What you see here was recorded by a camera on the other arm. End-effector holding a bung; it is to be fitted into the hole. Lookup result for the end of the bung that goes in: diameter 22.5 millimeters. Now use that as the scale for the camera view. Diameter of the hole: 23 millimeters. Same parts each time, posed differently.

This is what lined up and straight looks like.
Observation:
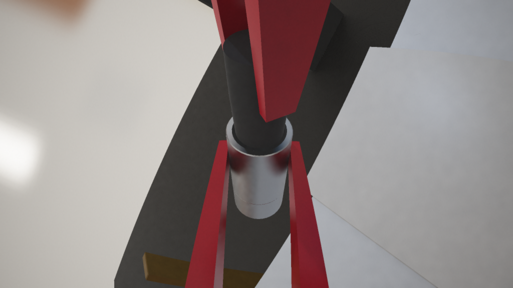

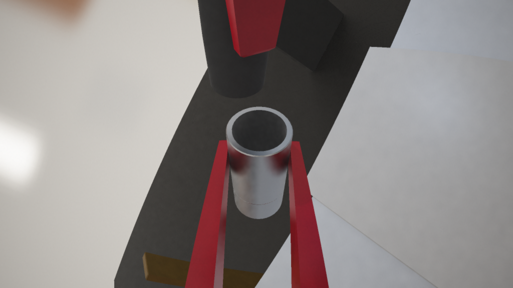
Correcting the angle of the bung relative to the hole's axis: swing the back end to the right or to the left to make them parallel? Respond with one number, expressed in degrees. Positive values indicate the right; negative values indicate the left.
-2

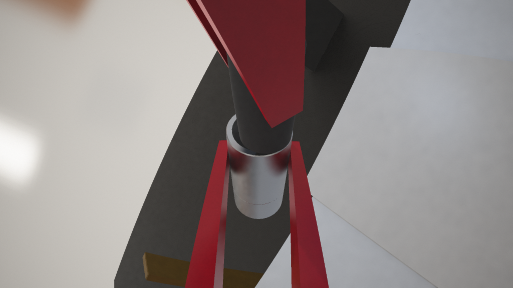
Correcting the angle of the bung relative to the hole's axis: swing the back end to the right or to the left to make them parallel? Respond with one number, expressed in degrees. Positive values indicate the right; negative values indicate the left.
+1
